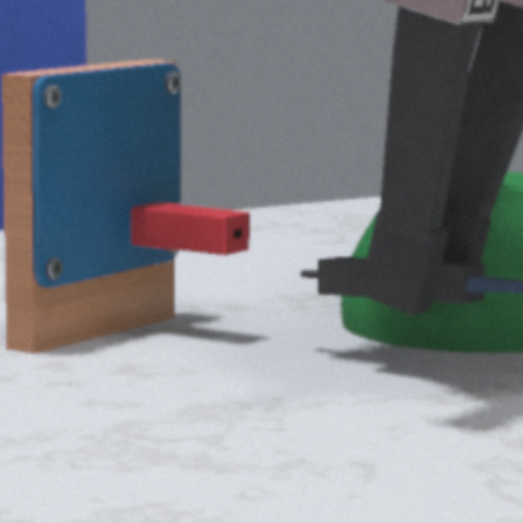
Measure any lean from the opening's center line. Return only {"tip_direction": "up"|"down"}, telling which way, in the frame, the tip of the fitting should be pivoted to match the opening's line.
{"tip_direction": "up"}
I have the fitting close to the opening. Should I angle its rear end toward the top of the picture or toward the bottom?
Bottom
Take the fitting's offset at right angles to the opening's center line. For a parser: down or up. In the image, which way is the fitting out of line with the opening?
down
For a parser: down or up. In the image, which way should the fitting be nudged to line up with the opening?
up
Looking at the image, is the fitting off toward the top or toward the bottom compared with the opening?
It's off toward the bottom of the image.
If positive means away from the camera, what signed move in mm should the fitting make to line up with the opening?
-3.1 mm
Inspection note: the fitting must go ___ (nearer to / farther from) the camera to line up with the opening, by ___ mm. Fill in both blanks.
Nearer to, 3.1 mm
